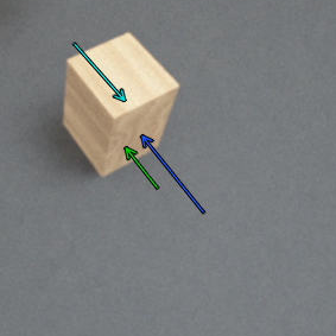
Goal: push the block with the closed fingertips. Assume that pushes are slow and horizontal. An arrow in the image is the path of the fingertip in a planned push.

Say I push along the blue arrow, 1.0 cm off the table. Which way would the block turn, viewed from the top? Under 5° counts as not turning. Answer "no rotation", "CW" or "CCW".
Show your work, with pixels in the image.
The push goes from [203, 212] to [142, 136].
In the image, it goes mostly up.
The center of mass is at [115, 106]. Projected to the push's height, it's at [111, 126].
The push's line passes right of the center of mass.
Pushing up, right of the center of mass, turns it counterclockwise.
Answer: CCW
